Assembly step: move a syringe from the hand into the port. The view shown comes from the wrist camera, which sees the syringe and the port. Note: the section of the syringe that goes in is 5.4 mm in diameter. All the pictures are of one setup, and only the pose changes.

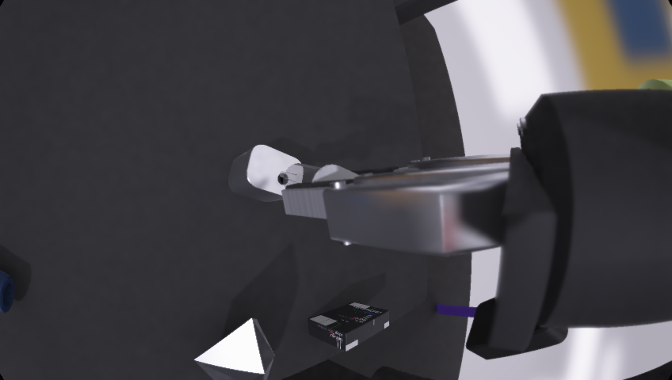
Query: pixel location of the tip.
(282, 173)
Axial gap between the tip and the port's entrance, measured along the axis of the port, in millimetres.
10.6 mm

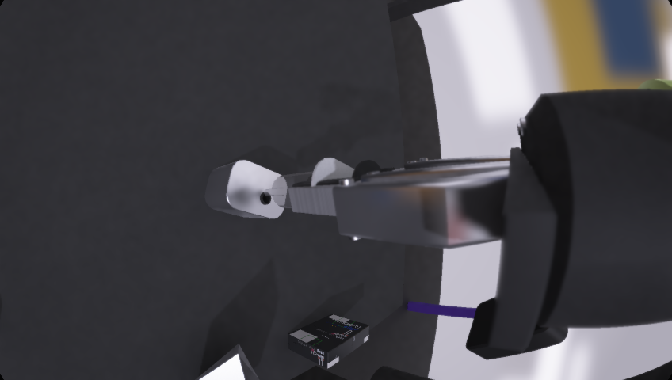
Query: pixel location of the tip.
(266, 192)
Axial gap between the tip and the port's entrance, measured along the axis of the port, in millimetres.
1.7 mm

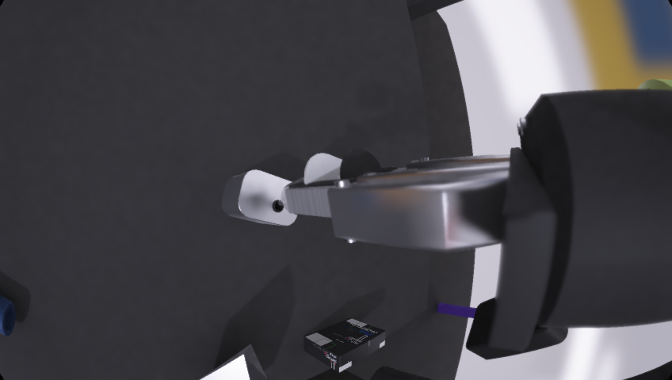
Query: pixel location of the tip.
(280, 202)
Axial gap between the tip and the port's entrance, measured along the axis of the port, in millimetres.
1.8 mm

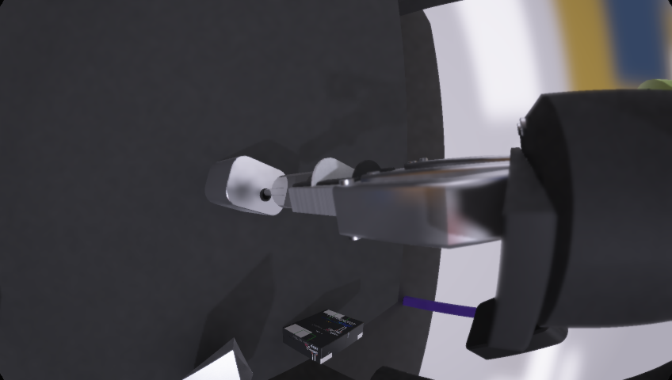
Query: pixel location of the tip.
(266, 192)
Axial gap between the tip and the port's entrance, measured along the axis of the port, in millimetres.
0.3 mm

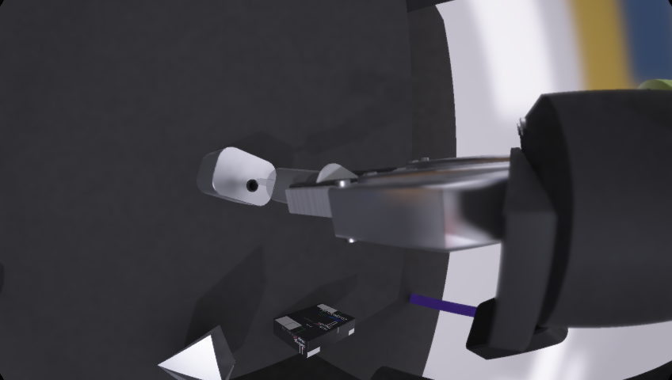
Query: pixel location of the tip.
(258, 181)
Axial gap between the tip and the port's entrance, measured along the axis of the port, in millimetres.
9.4 mm

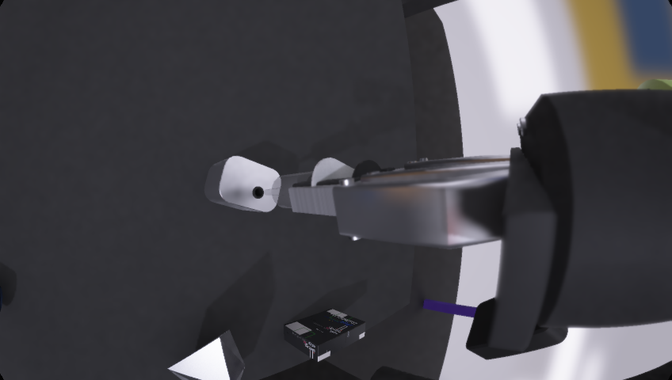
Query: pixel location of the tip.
(266, 192)
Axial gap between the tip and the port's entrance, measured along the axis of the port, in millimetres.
11.9 mm

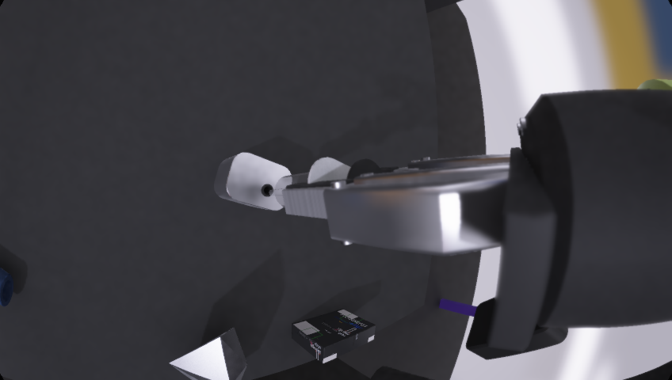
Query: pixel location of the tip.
(271, 192)
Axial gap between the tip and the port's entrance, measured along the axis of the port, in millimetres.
2.7 mm

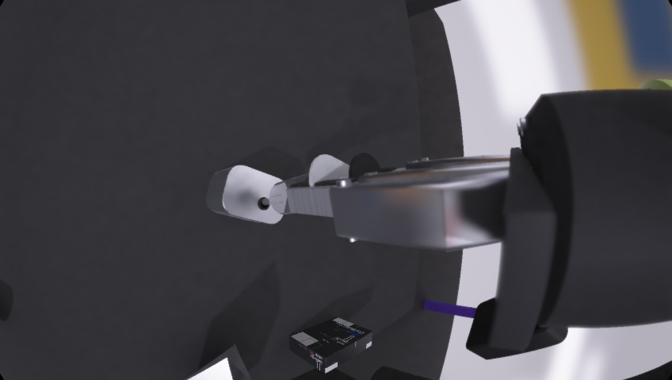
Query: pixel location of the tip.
(264, 202)
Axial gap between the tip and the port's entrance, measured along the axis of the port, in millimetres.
0.4 mm
